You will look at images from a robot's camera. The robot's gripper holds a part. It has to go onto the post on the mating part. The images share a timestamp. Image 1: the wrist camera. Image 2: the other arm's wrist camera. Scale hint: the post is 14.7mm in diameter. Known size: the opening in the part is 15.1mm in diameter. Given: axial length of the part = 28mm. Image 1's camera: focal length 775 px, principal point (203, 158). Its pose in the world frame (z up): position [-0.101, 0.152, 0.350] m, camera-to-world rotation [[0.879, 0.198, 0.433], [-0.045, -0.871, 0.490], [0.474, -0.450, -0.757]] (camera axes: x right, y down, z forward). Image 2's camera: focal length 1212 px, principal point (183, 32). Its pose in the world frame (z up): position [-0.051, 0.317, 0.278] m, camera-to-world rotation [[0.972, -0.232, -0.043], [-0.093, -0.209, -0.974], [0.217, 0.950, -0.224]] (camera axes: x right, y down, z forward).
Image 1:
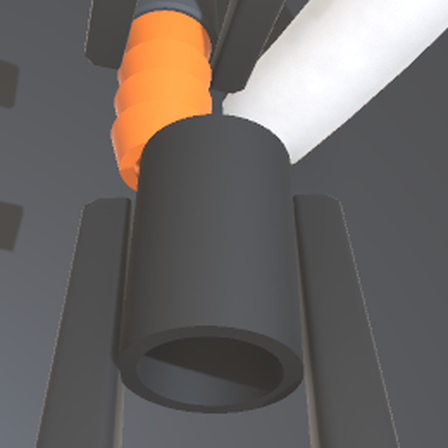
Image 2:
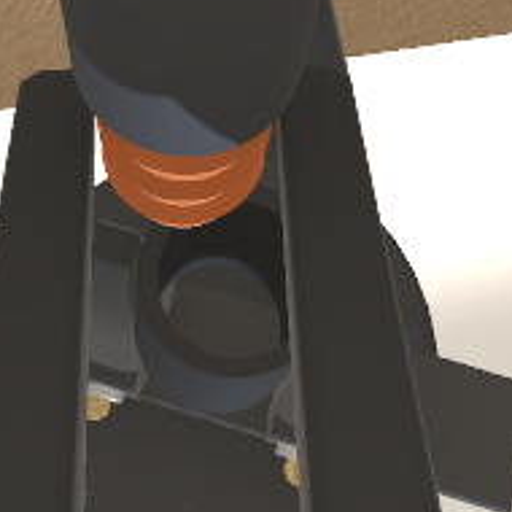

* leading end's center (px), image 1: (215, 165)
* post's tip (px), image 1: (160, 170)
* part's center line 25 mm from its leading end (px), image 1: (210, 343)
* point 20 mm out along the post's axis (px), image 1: (155, 291)
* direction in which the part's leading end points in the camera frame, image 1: [0.03, -0.74, 0.67]
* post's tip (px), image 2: (182, 168)
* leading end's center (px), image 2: (235, 277)
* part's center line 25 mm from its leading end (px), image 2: (218, 323)
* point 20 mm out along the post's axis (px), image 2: (180, 227)
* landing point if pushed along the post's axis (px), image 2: (239, 261)
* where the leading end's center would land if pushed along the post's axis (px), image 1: (214, 133)
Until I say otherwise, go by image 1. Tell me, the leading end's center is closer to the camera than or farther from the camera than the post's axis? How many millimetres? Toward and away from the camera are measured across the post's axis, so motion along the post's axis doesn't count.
closer, 7.3 mm
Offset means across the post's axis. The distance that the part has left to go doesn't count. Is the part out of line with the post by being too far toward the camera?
Yes
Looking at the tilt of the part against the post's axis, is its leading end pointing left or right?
right
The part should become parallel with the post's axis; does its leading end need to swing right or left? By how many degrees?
left, 2 degrees
